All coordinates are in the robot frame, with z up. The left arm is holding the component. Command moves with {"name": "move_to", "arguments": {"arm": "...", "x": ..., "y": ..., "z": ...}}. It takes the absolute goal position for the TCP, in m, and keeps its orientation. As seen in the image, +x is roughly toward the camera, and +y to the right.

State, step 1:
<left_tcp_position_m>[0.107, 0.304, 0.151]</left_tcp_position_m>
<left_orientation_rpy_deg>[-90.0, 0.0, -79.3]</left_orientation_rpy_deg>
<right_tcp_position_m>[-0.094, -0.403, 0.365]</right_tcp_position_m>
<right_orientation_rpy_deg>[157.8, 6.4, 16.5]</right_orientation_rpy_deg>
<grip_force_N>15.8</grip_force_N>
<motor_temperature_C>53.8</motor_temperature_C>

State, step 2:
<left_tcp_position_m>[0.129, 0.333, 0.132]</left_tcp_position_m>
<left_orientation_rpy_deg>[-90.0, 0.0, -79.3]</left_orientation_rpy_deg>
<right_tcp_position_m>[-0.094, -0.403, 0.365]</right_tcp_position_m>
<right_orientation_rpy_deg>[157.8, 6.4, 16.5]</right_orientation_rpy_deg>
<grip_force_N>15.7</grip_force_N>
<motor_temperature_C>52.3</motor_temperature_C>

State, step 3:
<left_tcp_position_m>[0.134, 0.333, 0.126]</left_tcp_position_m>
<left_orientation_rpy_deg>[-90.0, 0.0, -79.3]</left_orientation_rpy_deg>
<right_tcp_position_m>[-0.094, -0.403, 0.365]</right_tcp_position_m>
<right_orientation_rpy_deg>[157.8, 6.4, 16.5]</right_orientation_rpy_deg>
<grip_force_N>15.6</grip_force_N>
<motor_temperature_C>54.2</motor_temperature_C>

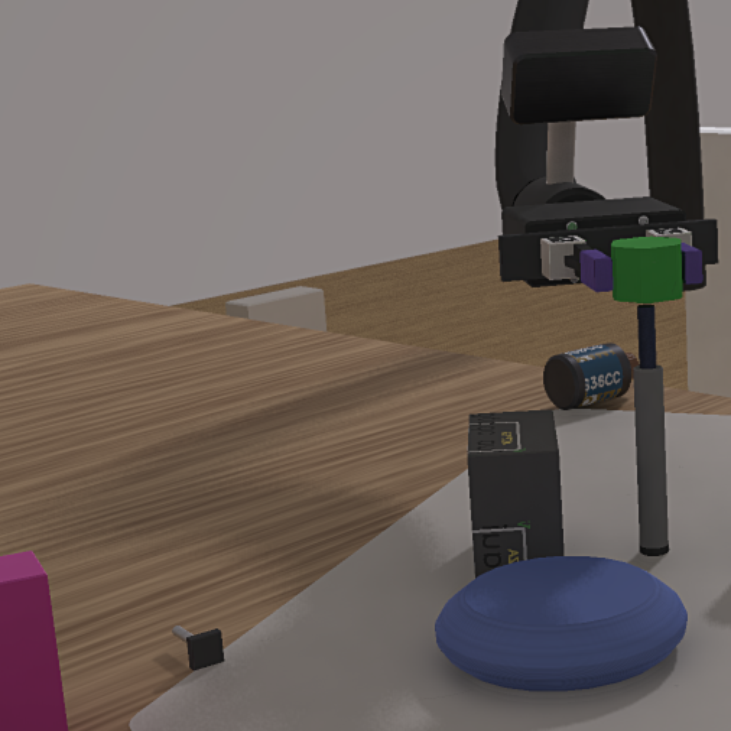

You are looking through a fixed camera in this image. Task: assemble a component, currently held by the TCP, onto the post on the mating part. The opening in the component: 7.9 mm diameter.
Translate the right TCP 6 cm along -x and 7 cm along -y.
{"name": "move_to", "arguments": {"arm": "right", "x": -0.154, "y": -0.473, "z": 0.365}}
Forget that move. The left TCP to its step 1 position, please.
{"name": "move_to", "arguments": {"arm": "left", "x": 0.107, "y": 0.304, "z": 0.151}}
